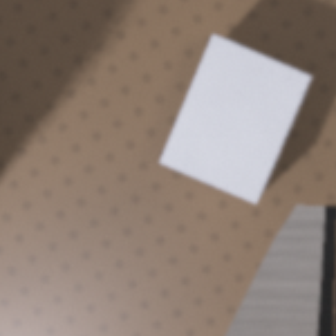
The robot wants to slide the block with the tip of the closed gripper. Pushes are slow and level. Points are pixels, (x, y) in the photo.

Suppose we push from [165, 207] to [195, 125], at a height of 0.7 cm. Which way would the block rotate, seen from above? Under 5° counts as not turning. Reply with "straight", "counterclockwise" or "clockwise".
clockwise
